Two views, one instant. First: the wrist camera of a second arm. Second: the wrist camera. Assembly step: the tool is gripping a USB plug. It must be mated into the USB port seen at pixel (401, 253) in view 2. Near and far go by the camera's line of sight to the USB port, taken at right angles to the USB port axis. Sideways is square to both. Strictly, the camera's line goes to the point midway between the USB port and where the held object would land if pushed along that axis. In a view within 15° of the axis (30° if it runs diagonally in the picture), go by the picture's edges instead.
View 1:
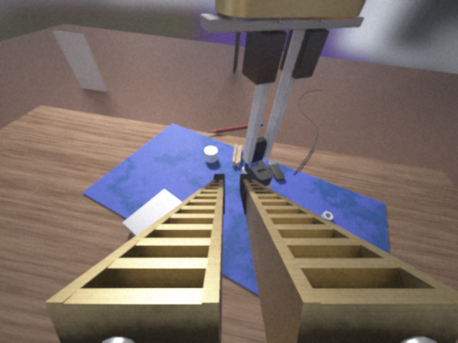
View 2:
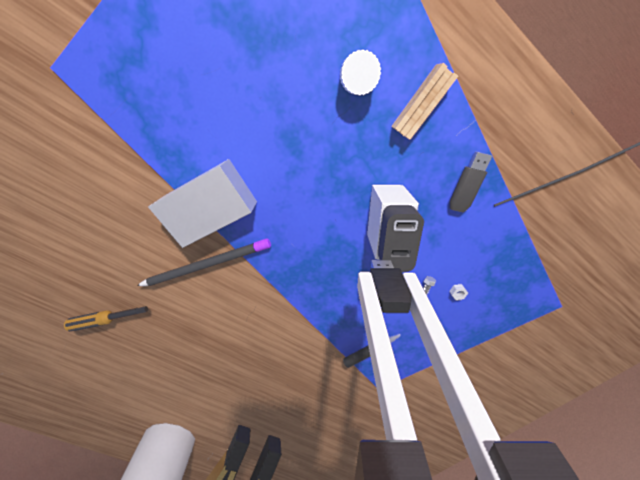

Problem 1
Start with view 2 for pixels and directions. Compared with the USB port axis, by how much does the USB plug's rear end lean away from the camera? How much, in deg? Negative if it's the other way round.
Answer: 0
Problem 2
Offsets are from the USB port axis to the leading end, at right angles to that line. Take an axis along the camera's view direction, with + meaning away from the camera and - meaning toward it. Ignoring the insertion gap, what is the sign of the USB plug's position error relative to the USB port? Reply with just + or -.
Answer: -
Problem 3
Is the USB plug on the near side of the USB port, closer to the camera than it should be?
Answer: Yes
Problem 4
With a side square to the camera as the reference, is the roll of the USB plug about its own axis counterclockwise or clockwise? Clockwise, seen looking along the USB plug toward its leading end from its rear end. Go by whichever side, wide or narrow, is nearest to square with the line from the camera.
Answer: clockwise
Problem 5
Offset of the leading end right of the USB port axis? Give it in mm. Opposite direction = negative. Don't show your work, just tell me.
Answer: -14.1
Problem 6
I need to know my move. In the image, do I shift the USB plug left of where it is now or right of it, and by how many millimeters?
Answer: Right of it, 14.1 mm
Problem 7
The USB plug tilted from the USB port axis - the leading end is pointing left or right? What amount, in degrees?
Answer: 0°
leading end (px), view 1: x=253, y=166
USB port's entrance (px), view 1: x=261, y=170
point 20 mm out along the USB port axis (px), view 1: x=265, y=159
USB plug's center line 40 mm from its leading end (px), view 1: x=259, y=140
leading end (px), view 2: x=380, y=263
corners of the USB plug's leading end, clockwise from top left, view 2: x=371, y=259, x=390, y=260, x=389, y=266, x=370, y=266
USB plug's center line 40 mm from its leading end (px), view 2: x=395, y=306
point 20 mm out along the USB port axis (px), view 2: x=409, y=270
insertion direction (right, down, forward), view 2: [0.00, -0.47, 0.89]
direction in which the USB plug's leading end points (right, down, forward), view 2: [0.00, -0.47, 0.89]
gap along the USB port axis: 13.5 mm
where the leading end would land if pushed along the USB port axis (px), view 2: x=377, y=252
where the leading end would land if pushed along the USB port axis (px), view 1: x=251, y=173
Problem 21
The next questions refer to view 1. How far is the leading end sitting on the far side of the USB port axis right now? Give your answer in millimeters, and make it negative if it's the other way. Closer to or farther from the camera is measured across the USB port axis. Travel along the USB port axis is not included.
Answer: -10.4
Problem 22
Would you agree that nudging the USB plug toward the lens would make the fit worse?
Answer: Yes
